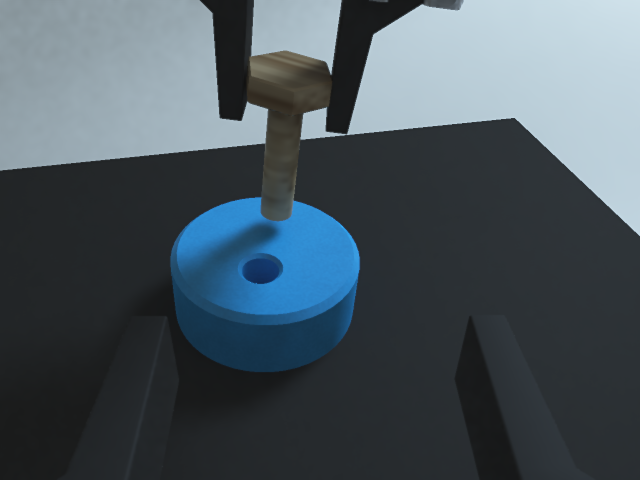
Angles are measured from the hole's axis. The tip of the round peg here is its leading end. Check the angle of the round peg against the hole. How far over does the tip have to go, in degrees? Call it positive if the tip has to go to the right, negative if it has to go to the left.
+3°
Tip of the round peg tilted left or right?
Left
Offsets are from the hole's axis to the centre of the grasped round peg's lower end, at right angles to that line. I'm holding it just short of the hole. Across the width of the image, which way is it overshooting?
To the right.
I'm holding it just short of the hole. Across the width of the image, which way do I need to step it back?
To the left.
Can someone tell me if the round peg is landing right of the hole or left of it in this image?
It's landing right of it.
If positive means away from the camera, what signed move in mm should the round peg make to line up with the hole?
-18 mm
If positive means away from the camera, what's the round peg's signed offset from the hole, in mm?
+18 mm
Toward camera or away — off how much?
18 mm away from the camera.
